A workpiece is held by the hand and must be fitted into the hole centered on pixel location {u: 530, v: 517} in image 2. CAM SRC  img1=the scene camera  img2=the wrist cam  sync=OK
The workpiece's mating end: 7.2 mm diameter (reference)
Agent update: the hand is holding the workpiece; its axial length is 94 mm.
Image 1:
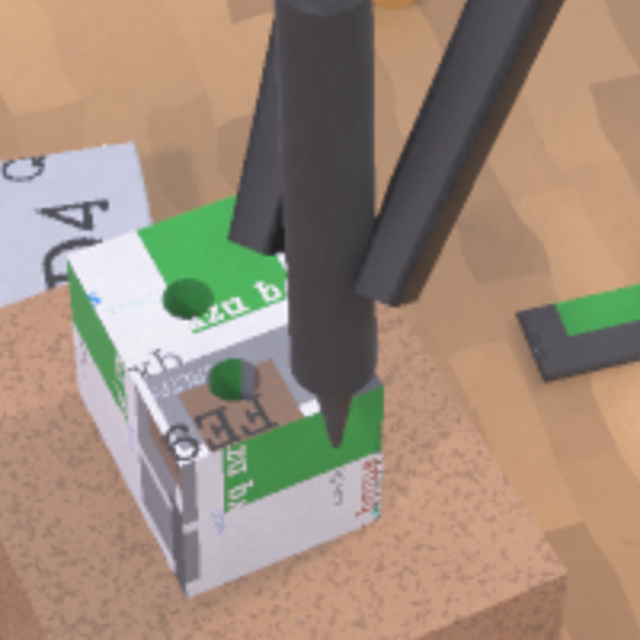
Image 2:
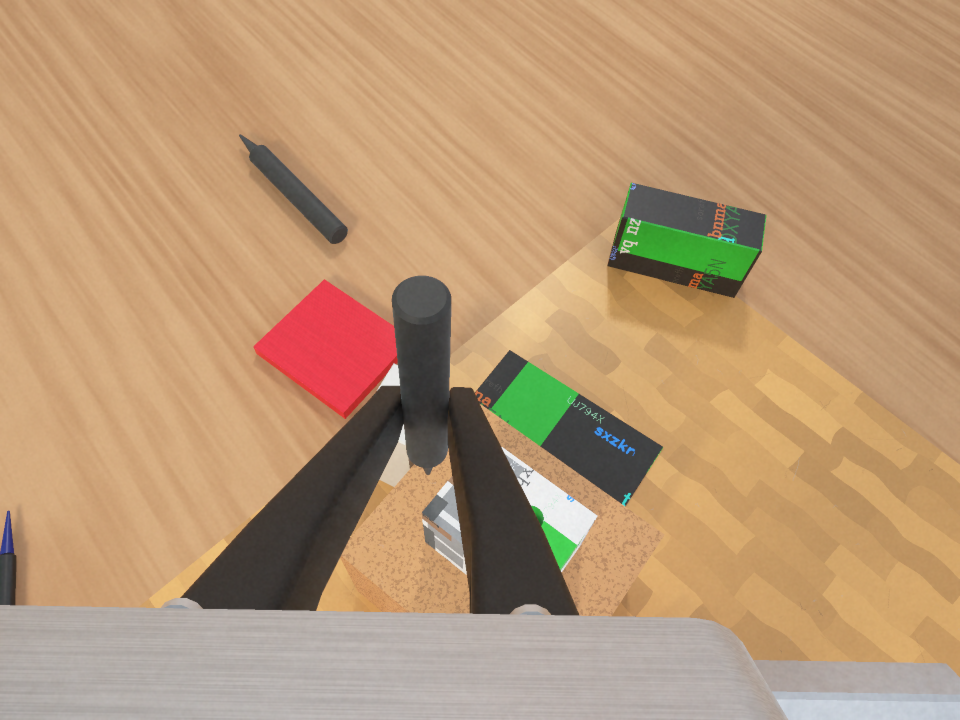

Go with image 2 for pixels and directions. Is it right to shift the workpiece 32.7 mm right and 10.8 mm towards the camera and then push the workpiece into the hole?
Yes. It's already straight, so go ahead.

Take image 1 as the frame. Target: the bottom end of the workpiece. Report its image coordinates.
(335, 444)

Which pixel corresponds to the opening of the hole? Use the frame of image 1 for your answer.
(187, 299)

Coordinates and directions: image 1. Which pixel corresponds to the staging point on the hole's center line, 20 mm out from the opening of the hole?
(183, 209)

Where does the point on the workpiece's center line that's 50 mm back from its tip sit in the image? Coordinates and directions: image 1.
(329, 215)

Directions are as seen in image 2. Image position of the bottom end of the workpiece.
(428, 473)

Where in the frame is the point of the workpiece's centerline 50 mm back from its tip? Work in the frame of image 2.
(425, 399)

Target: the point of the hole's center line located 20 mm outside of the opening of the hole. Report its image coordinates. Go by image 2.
(537, 496)

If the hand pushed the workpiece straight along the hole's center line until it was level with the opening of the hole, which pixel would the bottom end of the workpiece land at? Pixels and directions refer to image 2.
(428, 473)

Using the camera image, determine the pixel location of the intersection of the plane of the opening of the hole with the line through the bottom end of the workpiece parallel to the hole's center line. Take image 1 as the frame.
(335, 445)

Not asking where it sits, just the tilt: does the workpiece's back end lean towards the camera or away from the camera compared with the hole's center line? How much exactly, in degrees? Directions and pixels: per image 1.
towards, 1 degree
